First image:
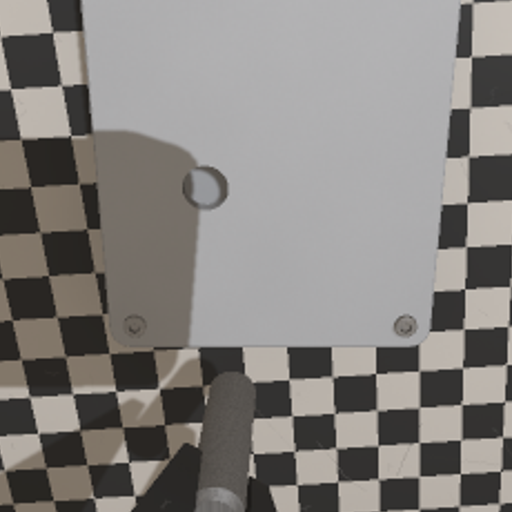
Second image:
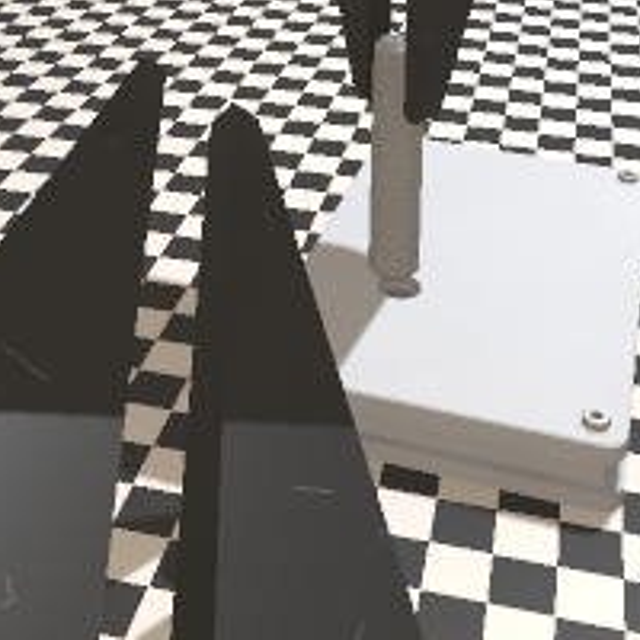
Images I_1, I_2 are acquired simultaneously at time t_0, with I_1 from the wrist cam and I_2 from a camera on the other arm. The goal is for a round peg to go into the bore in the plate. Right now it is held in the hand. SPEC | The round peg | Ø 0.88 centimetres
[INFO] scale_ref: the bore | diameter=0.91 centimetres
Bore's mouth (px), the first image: (205, 188)
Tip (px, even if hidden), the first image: (233, 389)
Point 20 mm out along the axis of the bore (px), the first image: (198, 224)
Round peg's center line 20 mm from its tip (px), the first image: (225, 442)
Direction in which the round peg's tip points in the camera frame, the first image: [0.01, -0.37, 0.93]
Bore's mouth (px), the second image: (399, 286)
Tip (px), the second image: (393, 273)
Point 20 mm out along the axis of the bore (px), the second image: (403, 196)
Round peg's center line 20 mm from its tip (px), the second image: (396, 162)
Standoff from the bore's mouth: 22 mm
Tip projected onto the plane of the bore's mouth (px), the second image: (388, 386)
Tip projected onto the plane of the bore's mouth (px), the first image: (236, 334)
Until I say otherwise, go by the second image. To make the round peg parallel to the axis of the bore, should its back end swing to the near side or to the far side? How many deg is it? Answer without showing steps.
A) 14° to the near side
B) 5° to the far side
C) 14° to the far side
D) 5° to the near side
D
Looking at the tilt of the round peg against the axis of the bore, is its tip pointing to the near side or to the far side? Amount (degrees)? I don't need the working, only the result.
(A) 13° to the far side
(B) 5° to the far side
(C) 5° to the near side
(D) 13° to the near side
C
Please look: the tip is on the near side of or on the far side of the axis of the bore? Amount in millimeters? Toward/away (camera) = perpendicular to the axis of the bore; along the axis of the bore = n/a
Near side, 33 mm
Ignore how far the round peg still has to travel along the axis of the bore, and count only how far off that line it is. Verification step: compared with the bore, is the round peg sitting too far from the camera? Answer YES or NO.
NO
